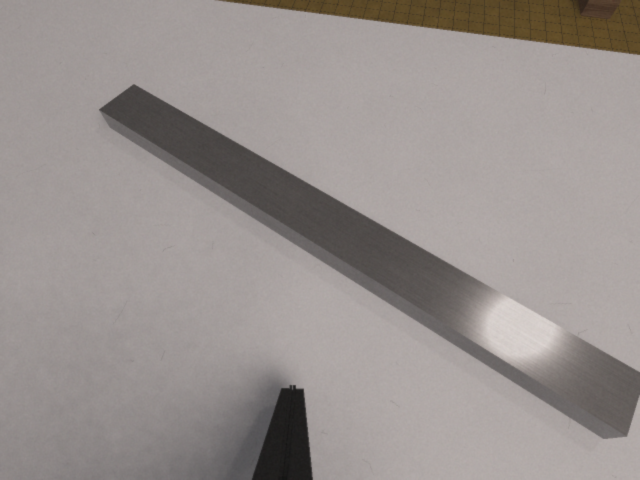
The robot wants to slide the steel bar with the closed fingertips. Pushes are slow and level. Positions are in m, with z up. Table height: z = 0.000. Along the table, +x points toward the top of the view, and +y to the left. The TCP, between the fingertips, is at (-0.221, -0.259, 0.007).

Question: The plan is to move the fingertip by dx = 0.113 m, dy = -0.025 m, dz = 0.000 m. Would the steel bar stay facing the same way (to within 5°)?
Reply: No
